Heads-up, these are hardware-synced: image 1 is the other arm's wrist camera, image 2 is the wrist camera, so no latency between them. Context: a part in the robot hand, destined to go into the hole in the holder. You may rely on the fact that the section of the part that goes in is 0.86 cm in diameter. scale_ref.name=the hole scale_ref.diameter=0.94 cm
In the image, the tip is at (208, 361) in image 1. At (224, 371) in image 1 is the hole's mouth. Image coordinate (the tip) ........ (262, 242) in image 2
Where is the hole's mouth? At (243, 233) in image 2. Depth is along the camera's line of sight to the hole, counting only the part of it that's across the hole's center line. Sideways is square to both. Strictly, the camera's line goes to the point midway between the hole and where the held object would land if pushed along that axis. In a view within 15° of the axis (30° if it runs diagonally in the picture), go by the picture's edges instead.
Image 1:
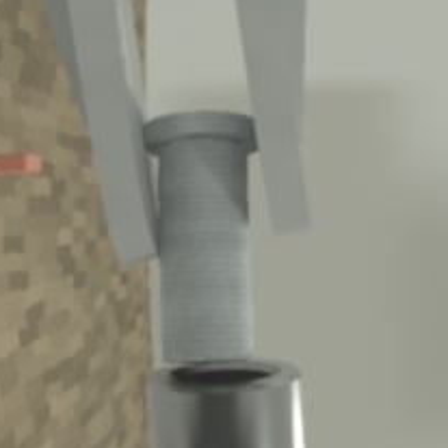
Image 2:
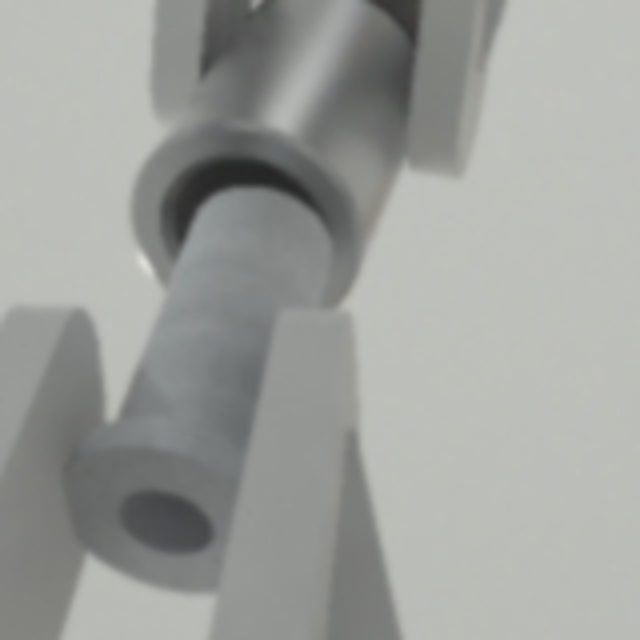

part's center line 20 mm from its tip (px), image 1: (202, 151)
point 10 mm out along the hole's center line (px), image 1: (219, 264)
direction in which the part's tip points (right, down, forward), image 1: [0.05, 1.00, -0.07]
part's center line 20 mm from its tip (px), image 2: (177, 488)
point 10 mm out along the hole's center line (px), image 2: (197, 316)
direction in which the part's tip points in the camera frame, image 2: [0.13, -0.48, 0.87]
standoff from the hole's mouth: 1 mm
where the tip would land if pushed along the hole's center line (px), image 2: (266, 235)
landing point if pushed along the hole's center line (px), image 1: (208, 372)
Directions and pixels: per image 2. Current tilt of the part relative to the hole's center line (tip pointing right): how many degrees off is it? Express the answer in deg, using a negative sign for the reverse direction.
-6
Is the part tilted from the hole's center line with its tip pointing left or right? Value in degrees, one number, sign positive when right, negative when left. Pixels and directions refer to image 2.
-6
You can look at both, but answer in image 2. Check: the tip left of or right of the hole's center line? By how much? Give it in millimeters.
right, 1 mm
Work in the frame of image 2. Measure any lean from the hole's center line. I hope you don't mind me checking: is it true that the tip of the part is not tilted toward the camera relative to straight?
No
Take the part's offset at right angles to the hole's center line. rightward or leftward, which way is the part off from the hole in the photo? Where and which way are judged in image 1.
leftward
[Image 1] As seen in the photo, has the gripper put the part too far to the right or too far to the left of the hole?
It has put it too far to the left.
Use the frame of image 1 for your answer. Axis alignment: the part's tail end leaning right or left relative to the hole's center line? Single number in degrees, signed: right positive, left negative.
1
